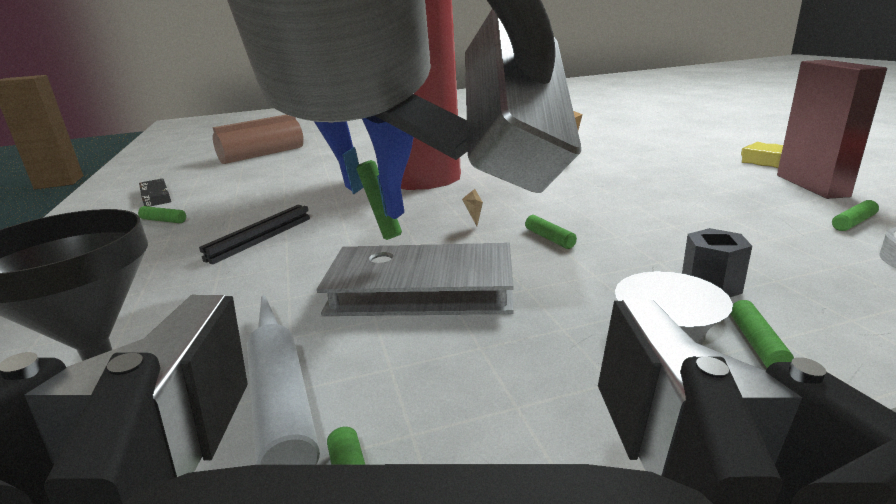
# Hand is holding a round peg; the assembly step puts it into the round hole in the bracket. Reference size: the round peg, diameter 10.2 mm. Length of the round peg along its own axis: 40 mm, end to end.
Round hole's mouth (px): [381, 257]
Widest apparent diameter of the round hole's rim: 21 px
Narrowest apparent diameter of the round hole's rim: 9 px
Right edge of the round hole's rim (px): [391, 256]
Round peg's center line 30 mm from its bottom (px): [372, 181]
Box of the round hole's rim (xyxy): [370, 252, 391, 261]
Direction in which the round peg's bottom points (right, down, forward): [0.35, 0.93, 0.08]
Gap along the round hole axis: 15 mm
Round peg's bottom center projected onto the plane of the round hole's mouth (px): [396, 263]
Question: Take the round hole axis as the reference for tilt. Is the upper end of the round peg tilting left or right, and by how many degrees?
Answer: Left, 14 degrees
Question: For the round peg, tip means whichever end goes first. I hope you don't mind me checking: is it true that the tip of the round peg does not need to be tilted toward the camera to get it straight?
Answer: Yes
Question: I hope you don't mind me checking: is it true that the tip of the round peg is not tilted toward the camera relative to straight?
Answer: No
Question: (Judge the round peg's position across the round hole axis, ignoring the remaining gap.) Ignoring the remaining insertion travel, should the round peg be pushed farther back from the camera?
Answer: Yes.
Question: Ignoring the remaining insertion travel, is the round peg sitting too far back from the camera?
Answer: No.
